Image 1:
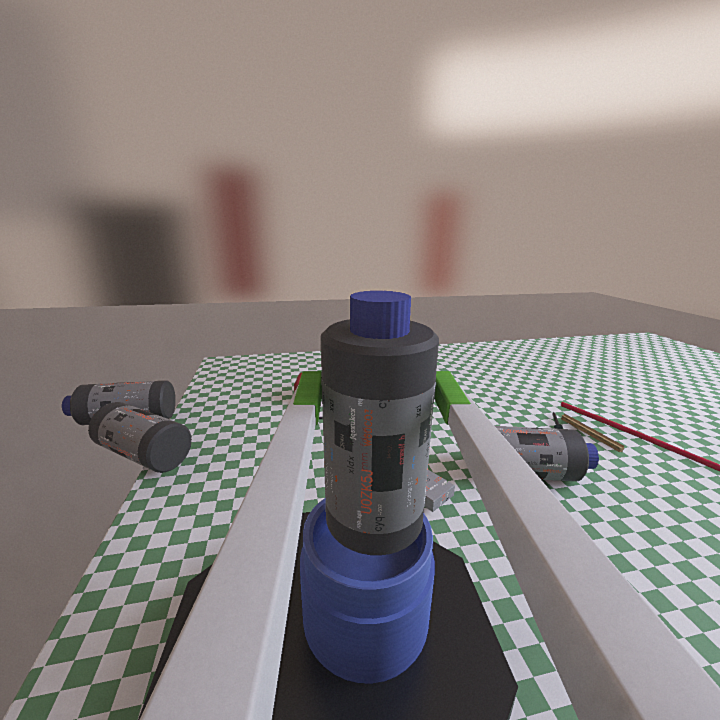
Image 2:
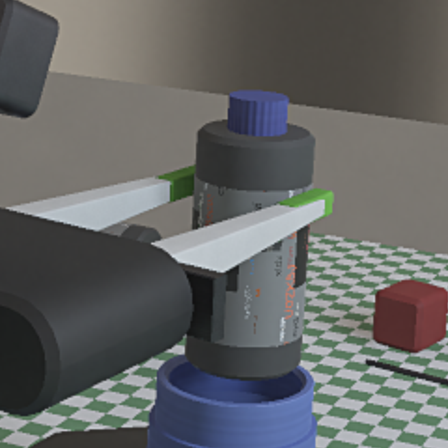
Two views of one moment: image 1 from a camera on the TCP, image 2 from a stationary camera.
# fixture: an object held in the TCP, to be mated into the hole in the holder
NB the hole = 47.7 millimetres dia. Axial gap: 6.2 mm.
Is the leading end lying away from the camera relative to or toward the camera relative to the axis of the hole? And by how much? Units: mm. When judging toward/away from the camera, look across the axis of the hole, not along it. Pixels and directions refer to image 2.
Toward, 1.7 mm
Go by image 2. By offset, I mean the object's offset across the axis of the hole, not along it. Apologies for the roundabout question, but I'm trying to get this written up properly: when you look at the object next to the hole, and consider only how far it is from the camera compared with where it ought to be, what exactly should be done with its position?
Move it farther from the camera
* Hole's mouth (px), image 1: [367, 528]
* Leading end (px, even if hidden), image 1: [374, 518]
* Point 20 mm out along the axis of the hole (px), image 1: [368, 491]
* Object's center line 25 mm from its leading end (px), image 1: [375, 469]
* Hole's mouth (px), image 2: [235, 375]
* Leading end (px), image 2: [242, 361]
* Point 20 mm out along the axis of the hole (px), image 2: [239, 321]
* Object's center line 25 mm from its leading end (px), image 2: [246, 293]
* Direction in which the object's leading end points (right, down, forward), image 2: [-0.06, 0.99, 0.13]
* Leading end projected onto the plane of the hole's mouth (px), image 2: [241, 378]
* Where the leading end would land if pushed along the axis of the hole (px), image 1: [373, 529]
